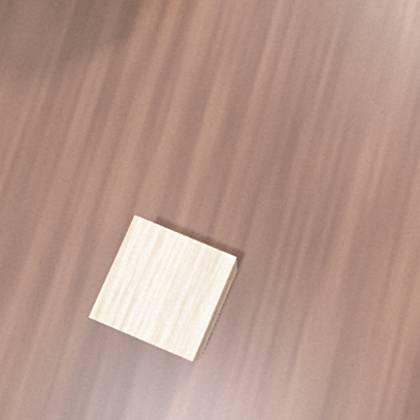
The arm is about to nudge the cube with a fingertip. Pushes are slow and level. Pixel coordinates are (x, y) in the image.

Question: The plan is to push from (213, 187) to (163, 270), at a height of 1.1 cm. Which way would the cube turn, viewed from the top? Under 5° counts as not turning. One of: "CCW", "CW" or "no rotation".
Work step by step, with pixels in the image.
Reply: In the image, it goes mostly down.
The center of mass is at (169, 291).
The push's line passes left of the center of mass.
Pushing down, left of the center of mass, turns it counterclockwise.
Answer: CCW
